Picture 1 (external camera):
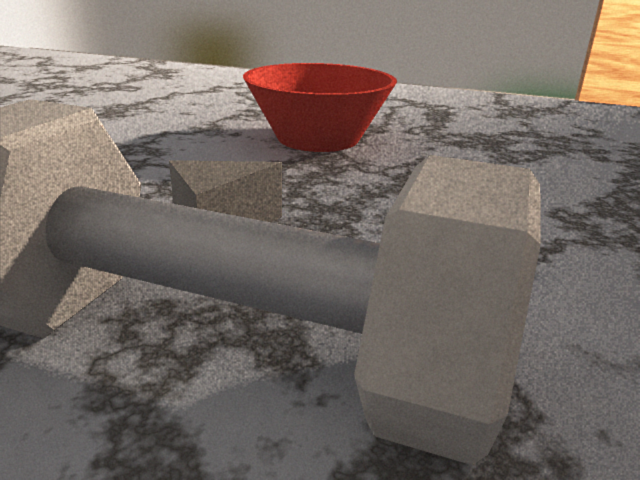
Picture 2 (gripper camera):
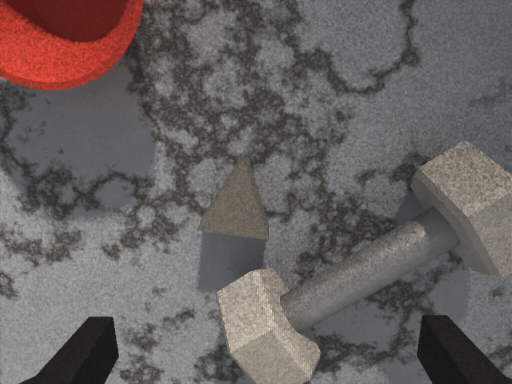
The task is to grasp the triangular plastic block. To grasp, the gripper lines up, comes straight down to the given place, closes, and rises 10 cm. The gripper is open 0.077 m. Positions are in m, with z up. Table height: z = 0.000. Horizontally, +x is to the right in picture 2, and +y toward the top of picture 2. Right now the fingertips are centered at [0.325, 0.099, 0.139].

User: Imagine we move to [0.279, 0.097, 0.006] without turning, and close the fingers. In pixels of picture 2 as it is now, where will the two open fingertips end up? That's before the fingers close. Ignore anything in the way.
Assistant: [127, 192] and [253, 190]

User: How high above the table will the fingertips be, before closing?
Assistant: 0.006 m

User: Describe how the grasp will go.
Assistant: A finger hits the triangular plastic block on the way in.

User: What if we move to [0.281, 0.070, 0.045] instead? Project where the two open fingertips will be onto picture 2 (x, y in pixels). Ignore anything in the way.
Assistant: [109, 262] and [254, 261]

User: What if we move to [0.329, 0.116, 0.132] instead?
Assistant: [135, 265] and [435, 263]

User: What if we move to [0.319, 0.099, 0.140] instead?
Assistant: [92, 340] and [399, 340]

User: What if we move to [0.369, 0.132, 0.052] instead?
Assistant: [278, 149] and [449, 146]

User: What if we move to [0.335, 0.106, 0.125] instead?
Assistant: [170, 286] and [441, 284]

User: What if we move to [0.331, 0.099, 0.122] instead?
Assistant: [160, 299] and [418, 298]

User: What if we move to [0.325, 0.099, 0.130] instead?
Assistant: [128, 316] and [406, 315]
